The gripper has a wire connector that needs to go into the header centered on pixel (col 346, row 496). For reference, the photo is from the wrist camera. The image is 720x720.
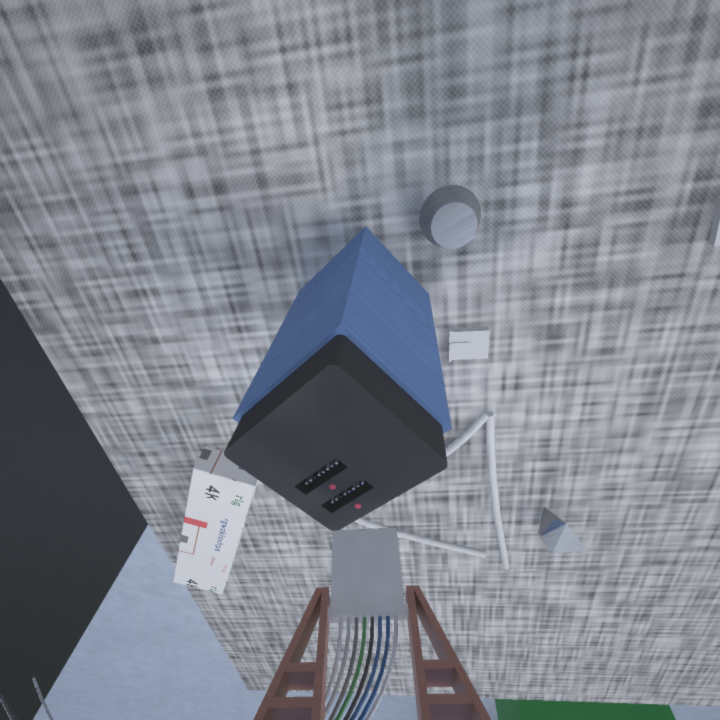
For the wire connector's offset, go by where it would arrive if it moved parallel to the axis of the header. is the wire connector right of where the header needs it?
yes

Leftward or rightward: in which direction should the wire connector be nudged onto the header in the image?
Leftward

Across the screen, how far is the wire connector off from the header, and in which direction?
6.8 mm to the right

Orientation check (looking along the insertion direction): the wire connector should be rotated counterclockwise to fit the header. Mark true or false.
True

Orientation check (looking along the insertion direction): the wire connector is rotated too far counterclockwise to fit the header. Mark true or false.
False

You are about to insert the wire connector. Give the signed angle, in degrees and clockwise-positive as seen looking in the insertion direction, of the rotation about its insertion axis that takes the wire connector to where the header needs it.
-42°

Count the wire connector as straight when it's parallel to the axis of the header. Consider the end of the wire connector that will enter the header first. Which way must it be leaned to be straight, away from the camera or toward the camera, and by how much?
Away from the camera, 6°

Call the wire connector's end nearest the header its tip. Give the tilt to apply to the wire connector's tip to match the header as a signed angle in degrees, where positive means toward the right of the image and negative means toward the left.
+7°
